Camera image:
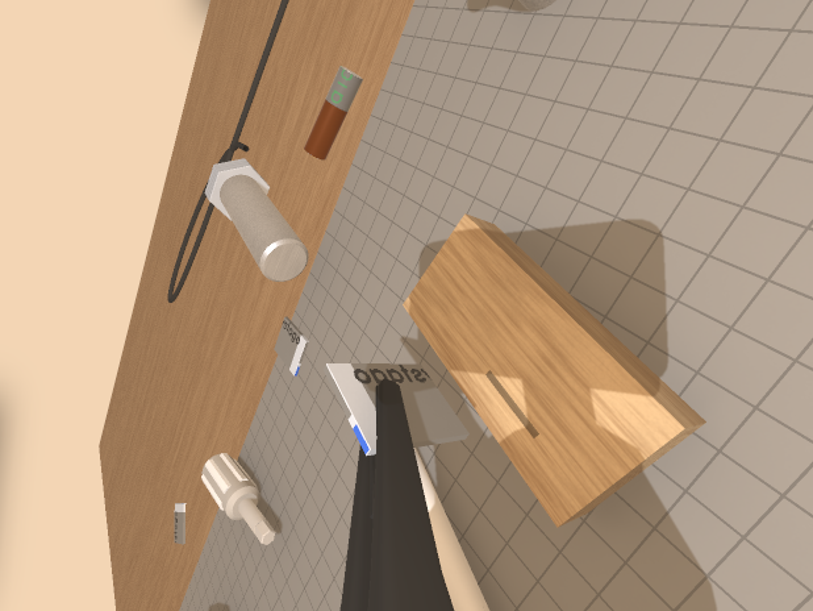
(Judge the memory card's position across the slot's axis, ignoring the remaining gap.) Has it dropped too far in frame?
No

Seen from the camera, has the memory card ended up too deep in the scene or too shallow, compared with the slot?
Too deep

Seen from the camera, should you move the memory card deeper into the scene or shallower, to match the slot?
Shallower

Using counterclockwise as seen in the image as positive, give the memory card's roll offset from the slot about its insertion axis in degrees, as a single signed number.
2.0

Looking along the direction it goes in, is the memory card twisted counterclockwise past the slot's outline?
Yes.

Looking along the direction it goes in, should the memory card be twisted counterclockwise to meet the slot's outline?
No.
